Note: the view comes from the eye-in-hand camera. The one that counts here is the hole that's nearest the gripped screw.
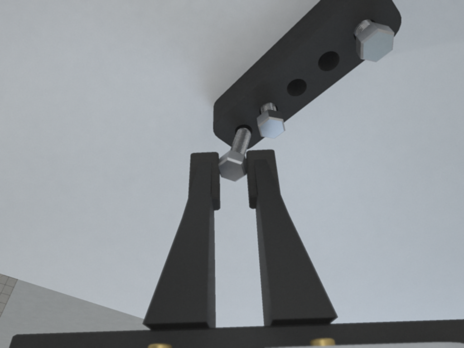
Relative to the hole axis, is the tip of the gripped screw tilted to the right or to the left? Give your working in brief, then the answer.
Tip at [243, 133]
20 mm back along its center line: [234, 161]
If it were straight, that would be at [246, 168]
The difference has a component of 11.8 px to the left
At about 2.75 px/mm, that's 11.8 / 2.75 = 4.3 mm
Its back end leans asin(4.3 / 20) = 12° that way, so its tip points to the right
=> Right
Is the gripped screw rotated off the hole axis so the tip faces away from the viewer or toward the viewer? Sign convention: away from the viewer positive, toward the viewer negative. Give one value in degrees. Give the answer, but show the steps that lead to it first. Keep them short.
Tip at [243, 133]
20 mm back along its center line: [234, 161]
If it were straight, that would be at [246, 168]
The difference has a component of 6.6 px toward the viewer
At about 1.94 px/mm, that's 6.6 / 1.94 = 3.4 mm
Its back end leans asin(3.4 / 20) = 10° that way, so its tip points away from the viewer
=> 10
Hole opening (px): [243, 131]
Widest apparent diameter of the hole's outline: 18 px
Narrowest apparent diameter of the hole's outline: 14 px
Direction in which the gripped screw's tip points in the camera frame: [0.21, -0.60, 0.77]
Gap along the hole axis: 2.7 mm
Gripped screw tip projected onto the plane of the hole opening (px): [243, 129]
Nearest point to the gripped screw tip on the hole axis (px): [243, 135]
